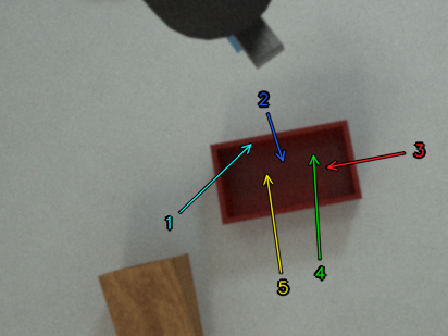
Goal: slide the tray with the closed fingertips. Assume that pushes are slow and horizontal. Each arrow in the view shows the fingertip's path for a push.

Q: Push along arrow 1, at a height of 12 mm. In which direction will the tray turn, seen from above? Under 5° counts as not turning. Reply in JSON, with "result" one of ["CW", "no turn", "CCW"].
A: {"result": "CW"}
